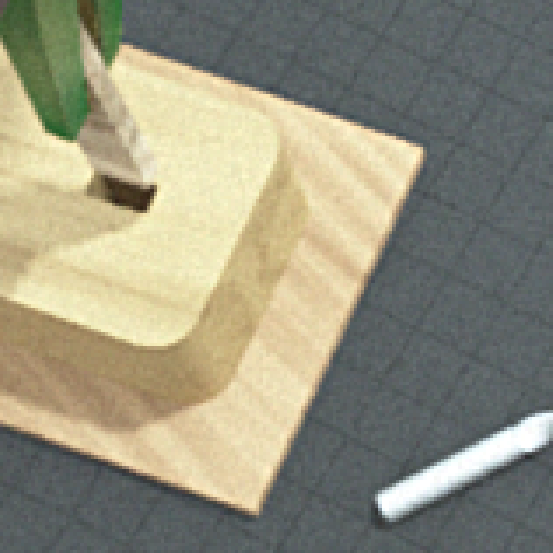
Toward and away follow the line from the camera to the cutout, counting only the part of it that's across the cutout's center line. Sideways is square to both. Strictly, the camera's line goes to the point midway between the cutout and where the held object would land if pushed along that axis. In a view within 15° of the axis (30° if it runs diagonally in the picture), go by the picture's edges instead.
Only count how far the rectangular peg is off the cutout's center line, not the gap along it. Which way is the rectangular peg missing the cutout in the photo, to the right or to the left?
It's missing it to the right.

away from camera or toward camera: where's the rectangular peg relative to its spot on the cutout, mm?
toward camera, 3.1 mm

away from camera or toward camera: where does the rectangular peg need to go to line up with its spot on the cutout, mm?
away from camera, 3.1 mm
